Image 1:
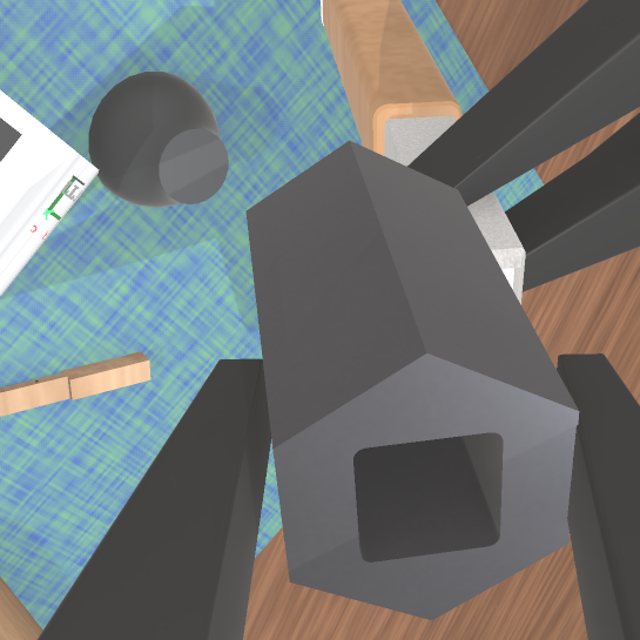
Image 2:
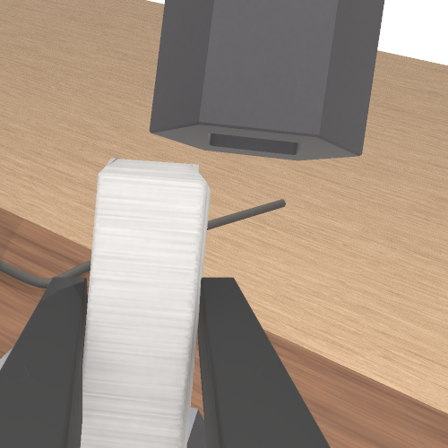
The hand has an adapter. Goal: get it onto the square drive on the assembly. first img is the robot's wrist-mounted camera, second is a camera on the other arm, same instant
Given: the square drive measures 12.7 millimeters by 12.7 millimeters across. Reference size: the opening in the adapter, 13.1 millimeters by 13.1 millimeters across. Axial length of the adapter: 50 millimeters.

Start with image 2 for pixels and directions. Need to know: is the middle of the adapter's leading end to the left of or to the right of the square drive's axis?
Right

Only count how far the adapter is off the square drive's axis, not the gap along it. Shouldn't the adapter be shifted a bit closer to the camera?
Yes

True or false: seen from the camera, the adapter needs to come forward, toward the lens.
True

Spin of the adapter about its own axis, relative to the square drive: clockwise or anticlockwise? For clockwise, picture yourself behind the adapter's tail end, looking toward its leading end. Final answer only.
Anticlockwise
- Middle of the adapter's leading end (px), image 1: (356, 255)
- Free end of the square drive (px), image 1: (482, 297)
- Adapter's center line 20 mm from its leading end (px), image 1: (379, 333)
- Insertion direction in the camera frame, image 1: [-0.14, -0.60, 0.79]
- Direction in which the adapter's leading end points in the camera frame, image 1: [-0.16, -0.57, 0.81]
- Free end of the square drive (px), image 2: (158, 166)
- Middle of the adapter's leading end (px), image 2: (254, 144)
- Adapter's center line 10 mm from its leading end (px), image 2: (263, 73)
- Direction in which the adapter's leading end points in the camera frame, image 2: [-0.12, 0.99, 0.10]
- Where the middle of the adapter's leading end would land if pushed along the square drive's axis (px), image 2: (249, 187)
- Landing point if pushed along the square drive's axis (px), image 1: (350, 233)

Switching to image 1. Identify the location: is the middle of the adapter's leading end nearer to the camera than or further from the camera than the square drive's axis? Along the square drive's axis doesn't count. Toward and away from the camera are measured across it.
Nearer

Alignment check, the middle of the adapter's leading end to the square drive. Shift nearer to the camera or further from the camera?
Further
